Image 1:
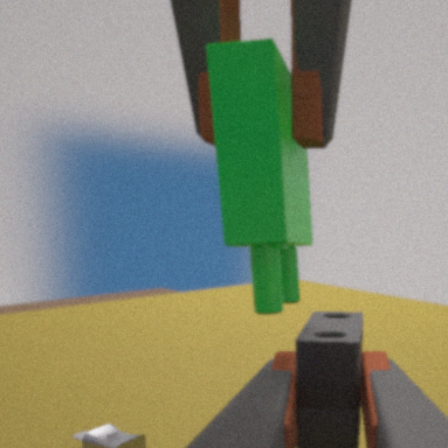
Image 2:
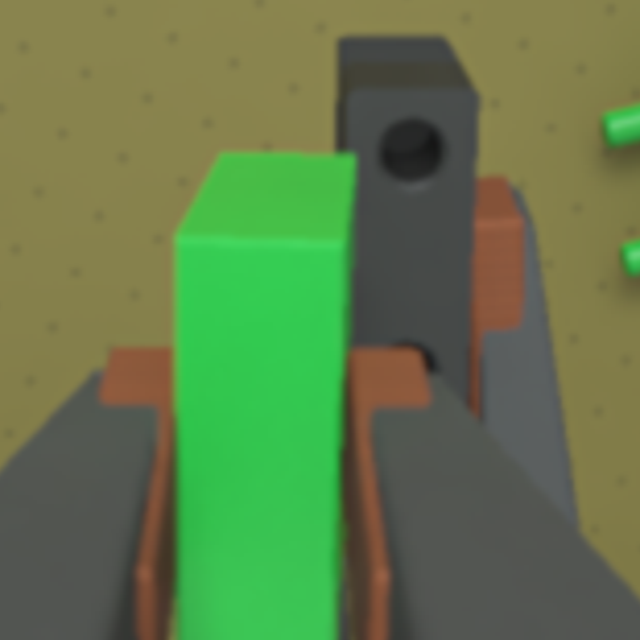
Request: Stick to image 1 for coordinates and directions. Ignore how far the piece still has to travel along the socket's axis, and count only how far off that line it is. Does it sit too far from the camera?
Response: No.
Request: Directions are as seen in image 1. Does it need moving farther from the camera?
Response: Yes.
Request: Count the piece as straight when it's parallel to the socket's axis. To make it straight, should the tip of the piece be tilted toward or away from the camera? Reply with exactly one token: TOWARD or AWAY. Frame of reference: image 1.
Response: AWAY
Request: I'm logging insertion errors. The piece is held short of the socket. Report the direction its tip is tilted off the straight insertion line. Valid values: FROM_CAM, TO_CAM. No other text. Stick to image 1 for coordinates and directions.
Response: TO_CAM
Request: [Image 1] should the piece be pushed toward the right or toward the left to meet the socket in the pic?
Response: toward the right
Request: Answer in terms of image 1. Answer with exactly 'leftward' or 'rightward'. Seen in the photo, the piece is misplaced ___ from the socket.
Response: leftward
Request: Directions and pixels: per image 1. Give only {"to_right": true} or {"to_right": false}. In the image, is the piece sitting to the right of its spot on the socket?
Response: {"to_right": false}
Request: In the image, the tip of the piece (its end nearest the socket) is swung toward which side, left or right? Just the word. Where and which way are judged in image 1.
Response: right
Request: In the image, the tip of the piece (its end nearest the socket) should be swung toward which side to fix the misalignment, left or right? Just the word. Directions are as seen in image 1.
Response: left
